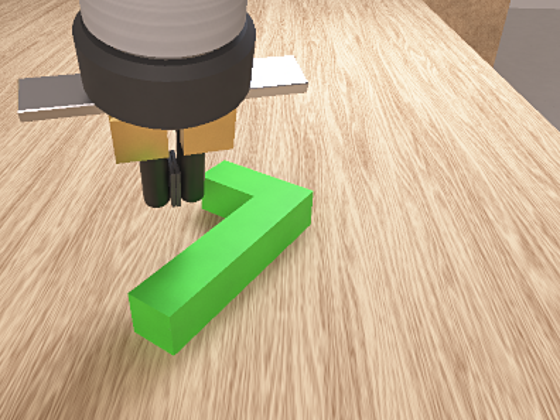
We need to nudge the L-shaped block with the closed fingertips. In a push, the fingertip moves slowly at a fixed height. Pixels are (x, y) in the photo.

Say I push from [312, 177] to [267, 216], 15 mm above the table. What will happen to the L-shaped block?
It slides along with almost no turn.
